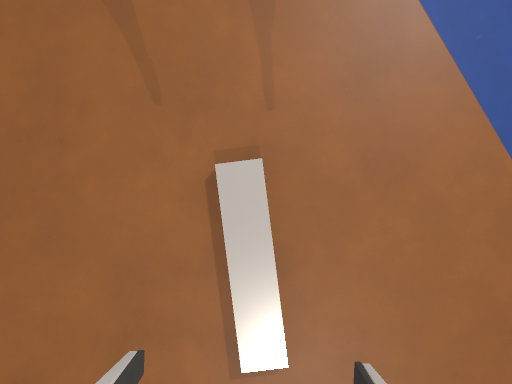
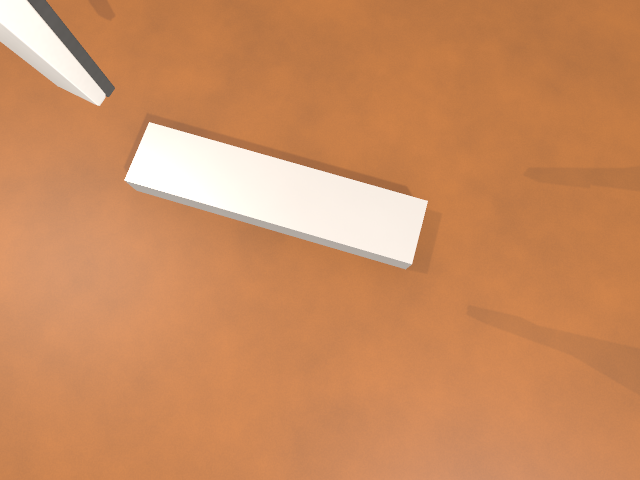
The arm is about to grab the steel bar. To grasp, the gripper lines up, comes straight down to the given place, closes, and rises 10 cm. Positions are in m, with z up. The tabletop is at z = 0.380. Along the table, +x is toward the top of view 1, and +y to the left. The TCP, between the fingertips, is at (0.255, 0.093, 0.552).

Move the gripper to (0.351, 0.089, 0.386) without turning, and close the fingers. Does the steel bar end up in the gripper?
No
